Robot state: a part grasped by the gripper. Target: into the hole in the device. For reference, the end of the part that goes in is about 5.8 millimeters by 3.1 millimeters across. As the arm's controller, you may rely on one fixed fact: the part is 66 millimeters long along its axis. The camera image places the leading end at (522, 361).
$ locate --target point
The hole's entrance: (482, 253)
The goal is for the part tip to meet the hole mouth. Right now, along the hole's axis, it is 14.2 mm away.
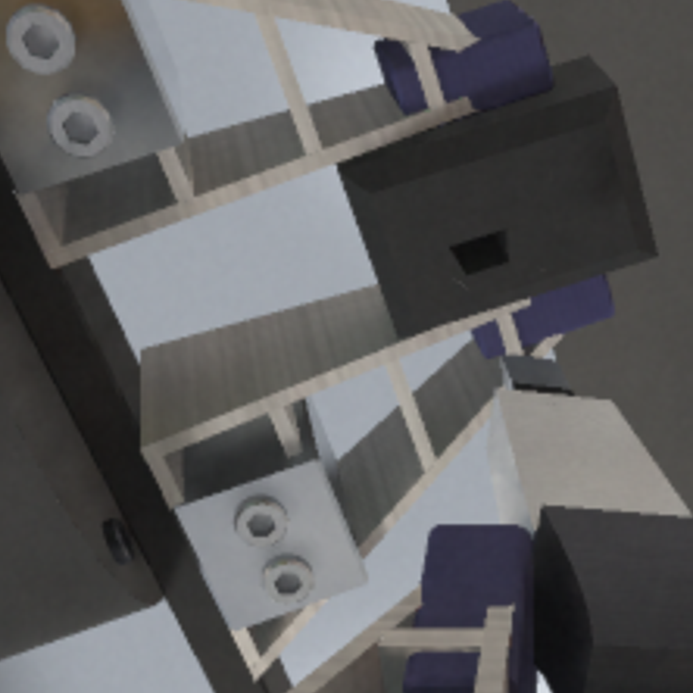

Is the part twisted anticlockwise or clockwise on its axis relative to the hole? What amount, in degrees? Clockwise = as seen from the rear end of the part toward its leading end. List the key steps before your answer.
Across its leading end, its midline runs from (511, 359) to (533, 362)
Matched to the hole, that would run from (511, 364) to (533, 357)
So it's rolled about 26° clockwise
=> Clockwise, 26°
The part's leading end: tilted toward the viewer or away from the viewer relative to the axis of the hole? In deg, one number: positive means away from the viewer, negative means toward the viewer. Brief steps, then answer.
Leading end at (522, 361)
50 mm back along its center line: (624, 603)
If it were straight, that would be at (627, 613)
The difference has a component of 10.0 px toward the viewer
At about 11.12 px/mm, that's 10.0 / 11.12 = 0.9 mm
Its rear end leans asin(0.9 / 50) = 1° that way, so its leading end points away from the viewer
=> 1
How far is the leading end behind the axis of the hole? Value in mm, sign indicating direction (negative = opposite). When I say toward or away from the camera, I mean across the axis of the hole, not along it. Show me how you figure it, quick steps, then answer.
Leading end at (522, 361), hole at (482, 253)
Gap along the axis ≈ 14.2 mm
Pushed straight in, it lands at (501, 312)
Its miss has a component of 61.6 px away from the viewer
Scale that way ≈ 8.9 px/mm
Offset = 61.6 / 8.9 = 6.9 mm
=> 6.9
